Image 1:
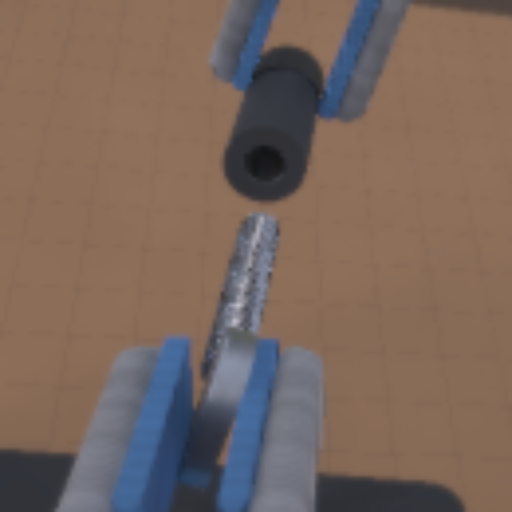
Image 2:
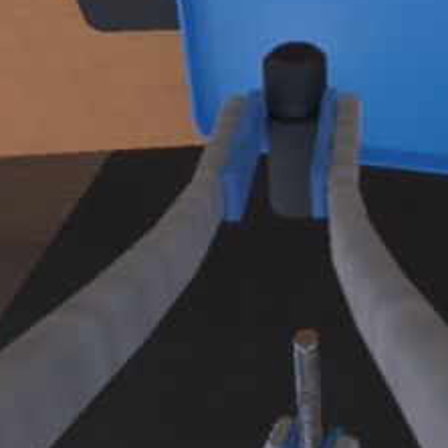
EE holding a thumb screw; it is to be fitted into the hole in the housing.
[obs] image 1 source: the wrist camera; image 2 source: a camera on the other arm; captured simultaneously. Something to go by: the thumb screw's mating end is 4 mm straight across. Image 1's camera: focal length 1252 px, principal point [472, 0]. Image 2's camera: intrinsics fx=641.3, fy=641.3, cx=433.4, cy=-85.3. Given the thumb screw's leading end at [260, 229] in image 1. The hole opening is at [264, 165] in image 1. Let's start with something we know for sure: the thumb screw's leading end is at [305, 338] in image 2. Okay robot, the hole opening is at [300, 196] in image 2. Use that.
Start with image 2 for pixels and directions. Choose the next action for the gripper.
Shift the thumb screw 0.56 cm farther from the camera. Then push it straight in.
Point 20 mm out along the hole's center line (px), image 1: [240, 258]
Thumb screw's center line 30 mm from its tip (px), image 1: [208, 437]
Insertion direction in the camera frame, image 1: [-0.03, -0.34, 0.94]
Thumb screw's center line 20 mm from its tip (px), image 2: [310, 429]
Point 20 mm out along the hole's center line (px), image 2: [305, 295]
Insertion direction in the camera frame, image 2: [0.02, -0.96, -0.26]
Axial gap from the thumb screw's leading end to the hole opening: 2.30 cm
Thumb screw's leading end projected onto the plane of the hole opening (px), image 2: [300, 221]
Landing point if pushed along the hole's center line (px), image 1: [285, 125]
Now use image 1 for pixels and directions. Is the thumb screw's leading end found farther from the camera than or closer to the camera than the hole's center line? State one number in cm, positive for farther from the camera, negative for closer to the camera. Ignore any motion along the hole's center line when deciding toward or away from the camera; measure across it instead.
-0.55
